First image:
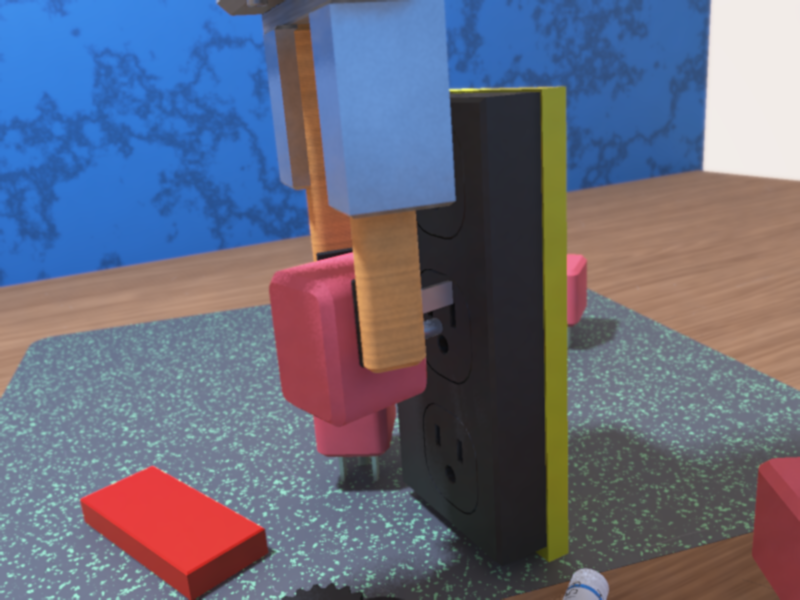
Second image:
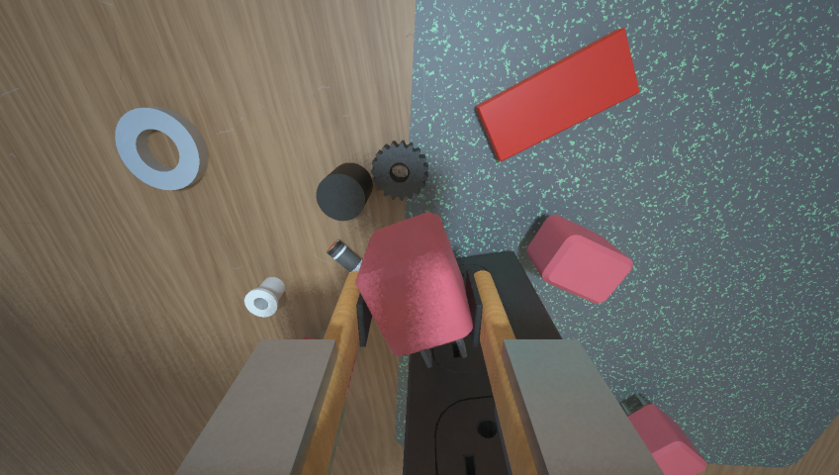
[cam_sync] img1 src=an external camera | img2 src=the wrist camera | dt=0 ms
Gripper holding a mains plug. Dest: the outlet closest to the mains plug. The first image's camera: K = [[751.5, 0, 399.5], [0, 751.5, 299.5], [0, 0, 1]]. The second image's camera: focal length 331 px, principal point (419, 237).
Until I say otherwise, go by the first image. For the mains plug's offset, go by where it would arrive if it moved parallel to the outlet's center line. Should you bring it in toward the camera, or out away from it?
Out away from it
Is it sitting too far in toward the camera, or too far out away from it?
Too far in toward the camera
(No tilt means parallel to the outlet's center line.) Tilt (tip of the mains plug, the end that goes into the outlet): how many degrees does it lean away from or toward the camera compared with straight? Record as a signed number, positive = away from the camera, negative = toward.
10°
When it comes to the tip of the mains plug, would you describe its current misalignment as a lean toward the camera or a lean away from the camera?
Away
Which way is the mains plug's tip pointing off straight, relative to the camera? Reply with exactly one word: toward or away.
away
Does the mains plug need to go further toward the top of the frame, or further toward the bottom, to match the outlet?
Further toward the bottom
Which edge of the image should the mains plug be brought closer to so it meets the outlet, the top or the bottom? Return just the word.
bottom
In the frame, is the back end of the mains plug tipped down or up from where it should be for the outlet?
down
